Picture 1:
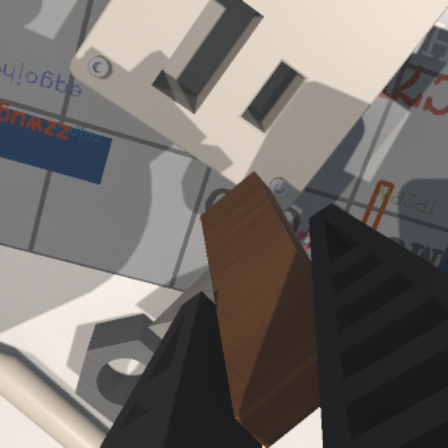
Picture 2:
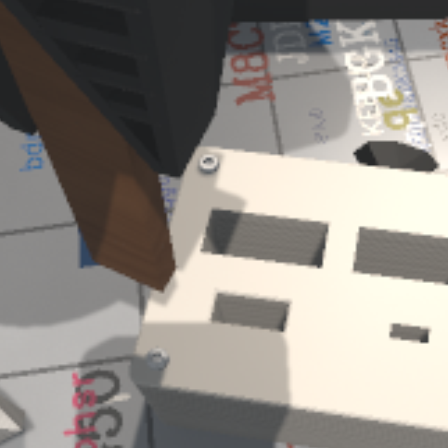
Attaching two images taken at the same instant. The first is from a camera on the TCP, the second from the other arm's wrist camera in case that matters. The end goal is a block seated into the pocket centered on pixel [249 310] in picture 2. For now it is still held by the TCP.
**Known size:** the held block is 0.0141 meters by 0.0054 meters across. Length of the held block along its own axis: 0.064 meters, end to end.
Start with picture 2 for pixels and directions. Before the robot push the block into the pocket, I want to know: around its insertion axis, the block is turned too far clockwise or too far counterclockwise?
Too far clockwise
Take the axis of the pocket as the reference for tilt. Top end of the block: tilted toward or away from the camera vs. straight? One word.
toward
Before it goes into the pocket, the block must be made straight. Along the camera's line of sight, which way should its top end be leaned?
Away from the camera
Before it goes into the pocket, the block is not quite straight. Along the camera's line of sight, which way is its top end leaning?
Toward the camera
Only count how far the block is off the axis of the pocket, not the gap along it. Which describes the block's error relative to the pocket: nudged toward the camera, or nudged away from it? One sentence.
It's nudged away from the camera.
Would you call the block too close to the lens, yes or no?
No
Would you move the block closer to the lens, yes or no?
Yes
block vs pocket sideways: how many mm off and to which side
18.1 mm, left
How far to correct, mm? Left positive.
-18.1 mm
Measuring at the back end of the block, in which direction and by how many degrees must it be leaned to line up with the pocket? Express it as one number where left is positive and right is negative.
+5°
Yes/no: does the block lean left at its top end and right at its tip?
no
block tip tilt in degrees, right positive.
-5
